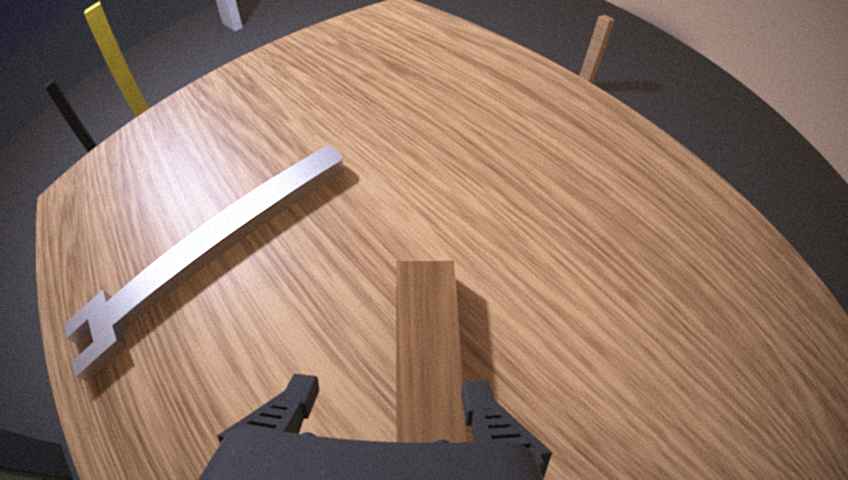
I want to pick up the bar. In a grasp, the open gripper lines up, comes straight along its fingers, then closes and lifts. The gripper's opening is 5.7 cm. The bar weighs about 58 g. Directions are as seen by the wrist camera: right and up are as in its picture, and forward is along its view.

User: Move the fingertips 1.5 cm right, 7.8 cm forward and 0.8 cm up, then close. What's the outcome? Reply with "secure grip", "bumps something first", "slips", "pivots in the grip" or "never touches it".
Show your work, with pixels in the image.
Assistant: Open fingertips: (379, 323) and (473, 324)
Their height above the table: 1.7 cm
Way in: clear.
The fingers overlap it by 0.8 cm from their tips.
Width at the pads: 3.6 cm
Once gripped, the pads press on it head-on.
Weight: about 58 g
Center of mass: (427, 359)
The pads can hold that.
Answer: secure grip
